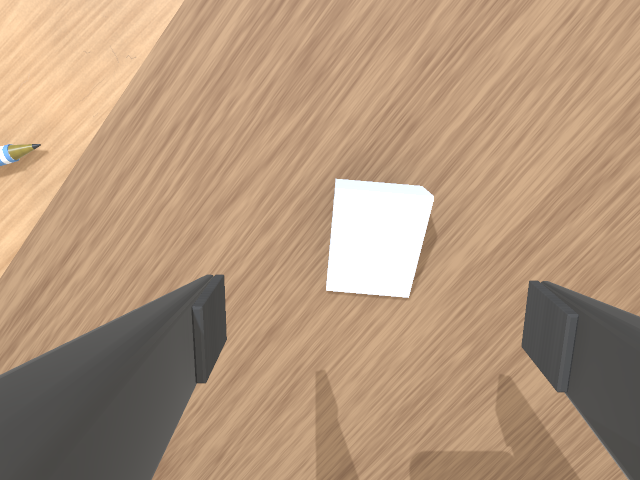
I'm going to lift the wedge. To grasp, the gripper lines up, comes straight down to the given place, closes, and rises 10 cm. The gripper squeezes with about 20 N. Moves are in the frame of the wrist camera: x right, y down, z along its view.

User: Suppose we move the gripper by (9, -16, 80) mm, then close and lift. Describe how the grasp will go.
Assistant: It's held firmly, and lifts cleanly.

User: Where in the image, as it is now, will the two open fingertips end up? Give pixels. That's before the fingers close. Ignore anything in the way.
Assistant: (284, 240) and (464, 243)
